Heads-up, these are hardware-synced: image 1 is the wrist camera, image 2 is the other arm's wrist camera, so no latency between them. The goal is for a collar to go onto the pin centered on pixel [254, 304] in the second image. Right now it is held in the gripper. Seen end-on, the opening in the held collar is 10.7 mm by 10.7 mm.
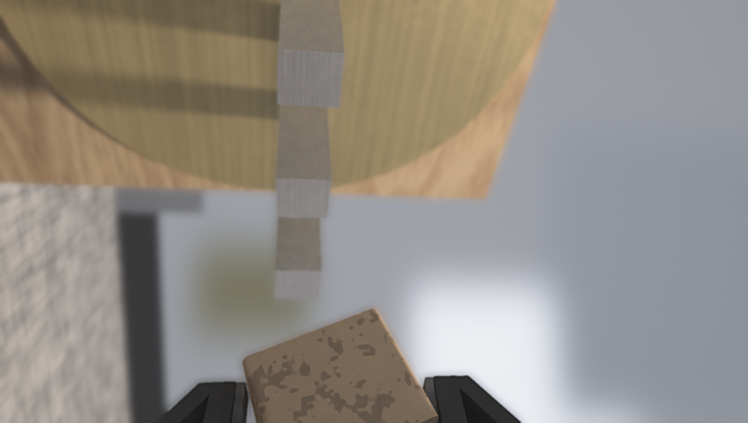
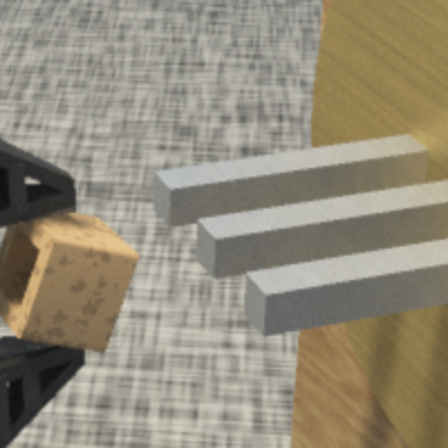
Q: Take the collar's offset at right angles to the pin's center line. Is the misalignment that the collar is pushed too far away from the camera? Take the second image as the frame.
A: Yes
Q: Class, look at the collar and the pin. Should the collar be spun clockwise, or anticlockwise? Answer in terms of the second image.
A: clockwise
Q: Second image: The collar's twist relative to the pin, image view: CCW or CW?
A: CCW
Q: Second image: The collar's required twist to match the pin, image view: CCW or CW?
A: CW
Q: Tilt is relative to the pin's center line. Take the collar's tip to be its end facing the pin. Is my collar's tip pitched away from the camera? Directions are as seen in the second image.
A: Yes.
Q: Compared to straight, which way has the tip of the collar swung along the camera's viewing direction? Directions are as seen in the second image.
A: Away from the camera
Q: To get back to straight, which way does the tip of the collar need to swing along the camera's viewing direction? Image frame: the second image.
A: Toward the camera
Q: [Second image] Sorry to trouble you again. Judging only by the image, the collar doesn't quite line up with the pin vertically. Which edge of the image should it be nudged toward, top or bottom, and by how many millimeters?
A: Bottom, 8 mm
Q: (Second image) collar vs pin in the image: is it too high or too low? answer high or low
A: high
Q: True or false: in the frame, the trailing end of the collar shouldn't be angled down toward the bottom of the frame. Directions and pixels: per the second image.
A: False
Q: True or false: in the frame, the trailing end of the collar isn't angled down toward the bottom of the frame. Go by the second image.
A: True
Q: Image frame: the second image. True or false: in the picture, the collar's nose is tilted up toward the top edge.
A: False
